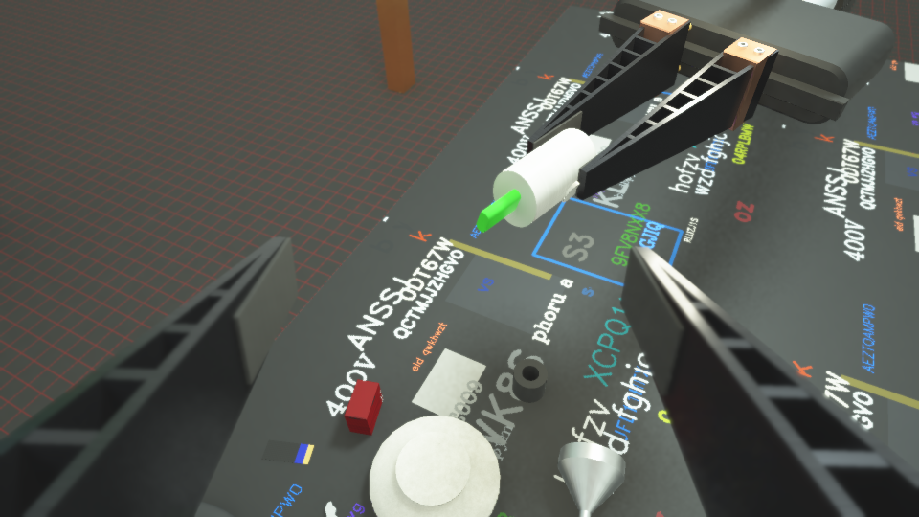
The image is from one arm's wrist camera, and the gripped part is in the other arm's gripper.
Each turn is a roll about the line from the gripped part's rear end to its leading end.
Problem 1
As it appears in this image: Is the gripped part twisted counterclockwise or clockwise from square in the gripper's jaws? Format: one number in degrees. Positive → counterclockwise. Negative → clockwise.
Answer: -19
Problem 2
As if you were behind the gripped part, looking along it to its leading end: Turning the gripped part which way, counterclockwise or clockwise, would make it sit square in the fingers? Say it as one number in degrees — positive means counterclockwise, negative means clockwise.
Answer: -19
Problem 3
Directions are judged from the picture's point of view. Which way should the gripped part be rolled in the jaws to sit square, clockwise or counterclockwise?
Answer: counterclockwise
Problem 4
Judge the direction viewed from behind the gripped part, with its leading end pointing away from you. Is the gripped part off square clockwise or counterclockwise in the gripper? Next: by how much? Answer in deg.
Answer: counterclockwise, 19°
